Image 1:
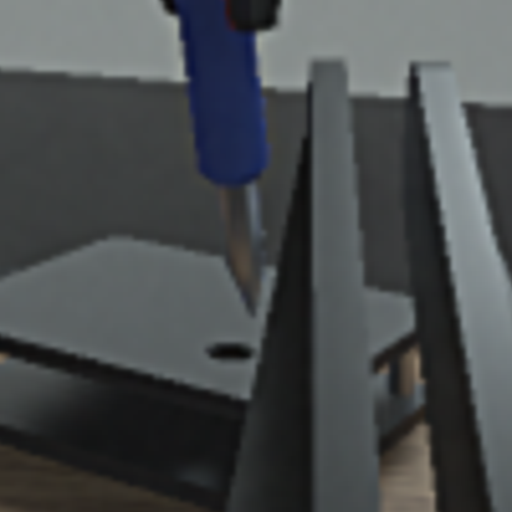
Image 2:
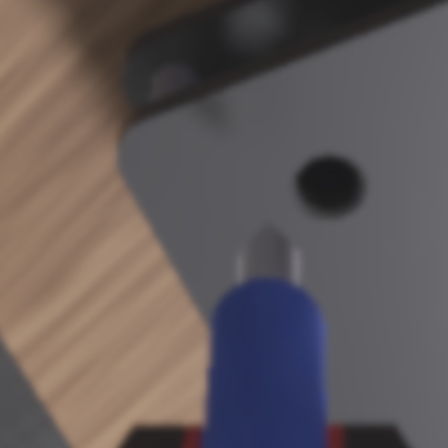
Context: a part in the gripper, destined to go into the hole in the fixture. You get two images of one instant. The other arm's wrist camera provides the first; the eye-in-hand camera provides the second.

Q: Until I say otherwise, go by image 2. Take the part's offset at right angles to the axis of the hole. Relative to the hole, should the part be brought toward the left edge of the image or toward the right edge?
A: It should be brought toward the right edge.

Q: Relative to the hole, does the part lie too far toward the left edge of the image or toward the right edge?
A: It lies too far toward the left edge.

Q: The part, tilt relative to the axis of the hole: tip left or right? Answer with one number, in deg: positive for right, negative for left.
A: 1

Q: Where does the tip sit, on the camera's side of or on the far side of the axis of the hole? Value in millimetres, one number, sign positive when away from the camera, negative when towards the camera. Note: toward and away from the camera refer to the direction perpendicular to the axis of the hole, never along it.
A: -0.8

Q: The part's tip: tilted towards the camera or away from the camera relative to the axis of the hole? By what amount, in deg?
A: 11° away
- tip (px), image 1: (252, 315)
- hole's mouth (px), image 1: (230, 352)
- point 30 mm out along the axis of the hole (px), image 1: (236, 163)
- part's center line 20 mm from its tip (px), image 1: (237, 191)
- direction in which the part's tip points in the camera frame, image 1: [0.12, 0.92, 0.37]
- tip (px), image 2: (269, 226)
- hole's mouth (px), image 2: (328, 186)
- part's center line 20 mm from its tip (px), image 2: (267, 310)
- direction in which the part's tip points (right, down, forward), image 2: [0.00, -0.48, 0.88]
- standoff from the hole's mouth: 8.0 mm
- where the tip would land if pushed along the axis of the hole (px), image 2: (268, 182)
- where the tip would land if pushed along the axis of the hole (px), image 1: (251, 365)

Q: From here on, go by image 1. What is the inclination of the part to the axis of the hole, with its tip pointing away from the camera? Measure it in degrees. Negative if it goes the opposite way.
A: 7

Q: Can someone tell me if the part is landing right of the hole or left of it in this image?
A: It's landing right of it.

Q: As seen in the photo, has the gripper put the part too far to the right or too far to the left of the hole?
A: It has put it too far to the right.
